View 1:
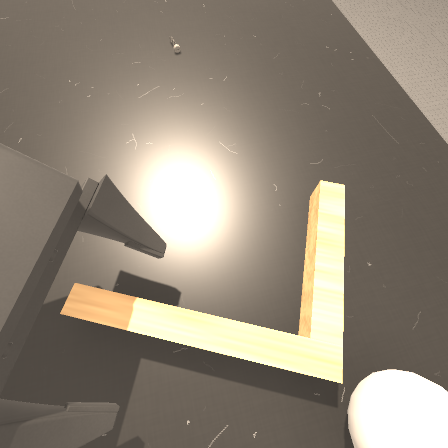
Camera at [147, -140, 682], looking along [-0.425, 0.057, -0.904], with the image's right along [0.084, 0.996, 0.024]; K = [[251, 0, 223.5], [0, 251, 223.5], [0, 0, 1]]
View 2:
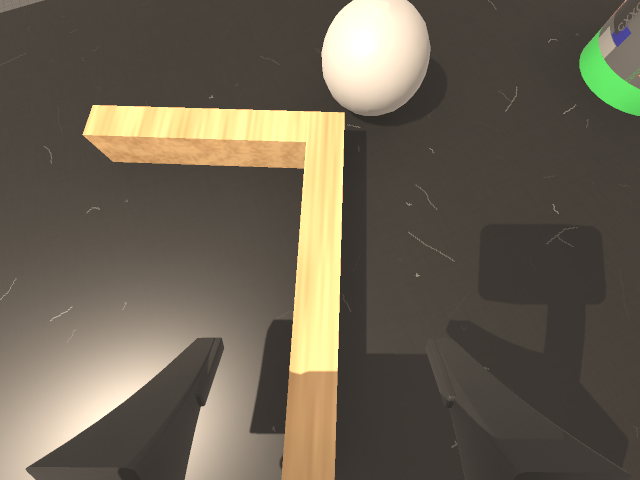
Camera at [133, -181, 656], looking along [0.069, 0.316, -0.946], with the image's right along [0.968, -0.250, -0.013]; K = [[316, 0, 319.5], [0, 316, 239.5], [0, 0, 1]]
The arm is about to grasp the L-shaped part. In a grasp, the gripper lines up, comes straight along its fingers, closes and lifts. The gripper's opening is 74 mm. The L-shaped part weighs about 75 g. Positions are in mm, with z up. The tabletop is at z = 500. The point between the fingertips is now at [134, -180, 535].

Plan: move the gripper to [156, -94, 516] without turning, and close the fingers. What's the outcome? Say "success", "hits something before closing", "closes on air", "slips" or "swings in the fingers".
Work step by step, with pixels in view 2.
Open fingertips: [251, 161] and [396, 160]
Their height above the table: 16 mm
Way in: clear.
The fingers overlap it by 16 mm from their tips.
Width at the pads: 18 mm
Once gripped, the pads press on it head-on.
Weight: about 75 g
Center of mass: [268, 213]
The pads can hold that.
Answer: success
